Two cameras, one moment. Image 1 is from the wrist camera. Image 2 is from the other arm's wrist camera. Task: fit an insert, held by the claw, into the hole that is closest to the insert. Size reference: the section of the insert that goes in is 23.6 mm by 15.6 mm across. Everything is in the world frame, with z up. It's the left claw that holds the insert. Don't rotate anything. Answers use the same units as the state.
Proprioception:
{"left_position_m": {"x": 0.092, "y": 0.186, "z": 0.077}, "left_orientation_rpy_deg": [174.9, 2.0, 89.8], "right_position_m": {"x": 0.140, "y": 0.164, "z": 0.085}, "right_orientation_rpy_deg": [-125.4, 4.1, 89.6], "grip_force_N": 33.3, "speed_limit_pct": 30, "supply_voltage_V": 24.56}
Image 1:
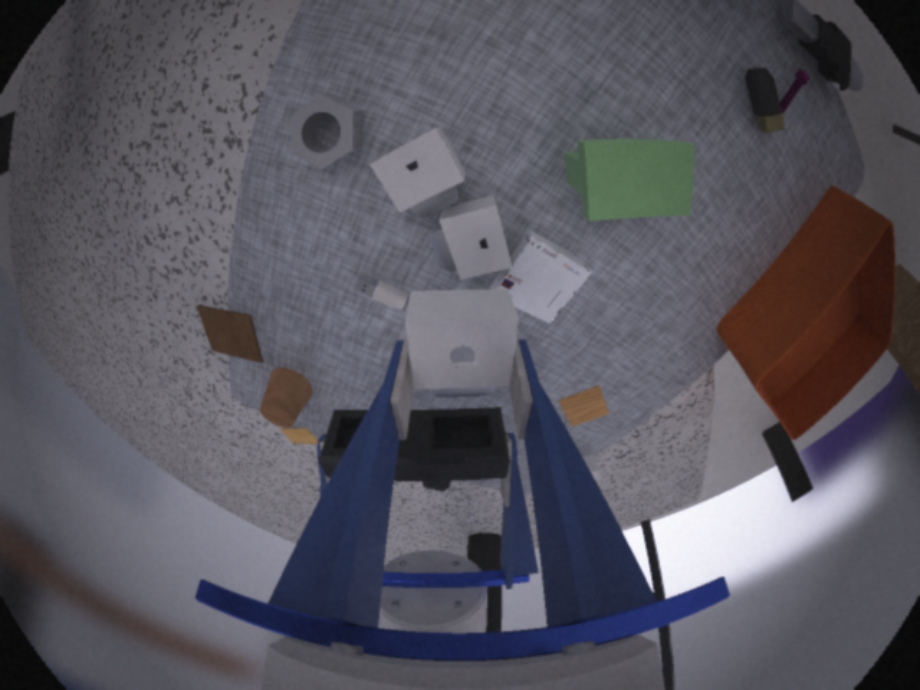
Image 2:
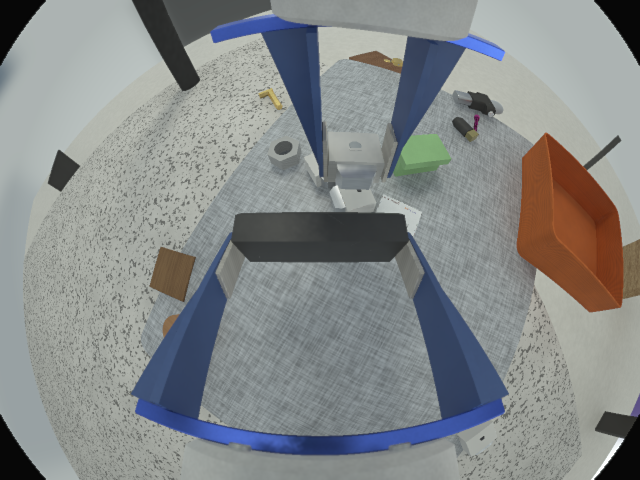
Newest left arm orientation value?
[174.9, 2.0, 89.8]

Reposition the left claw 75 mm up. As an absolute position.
{"x": 0.092, "y": 0.186, "z": 0.152}
